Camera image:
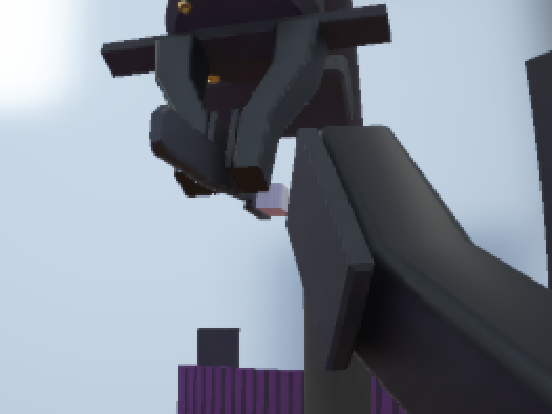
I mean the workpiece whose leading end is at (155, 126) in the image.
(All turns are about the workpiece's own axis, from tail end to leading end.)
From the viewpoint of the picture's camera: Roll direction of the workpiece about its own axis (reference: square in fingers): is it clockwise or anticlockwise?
Clockwise

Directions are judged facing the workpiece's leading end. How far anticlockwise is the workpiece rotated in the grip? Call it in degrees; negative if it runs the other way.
-3.7

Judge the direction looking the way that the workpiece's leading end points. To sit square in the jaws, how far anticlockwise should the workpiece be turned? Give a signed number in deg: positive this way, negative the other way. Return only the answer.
-3.7

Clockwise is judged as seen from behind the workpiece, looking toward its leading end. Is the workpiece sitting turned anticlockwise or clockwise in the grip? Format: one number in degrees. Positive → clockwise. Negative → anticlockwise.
-3.7
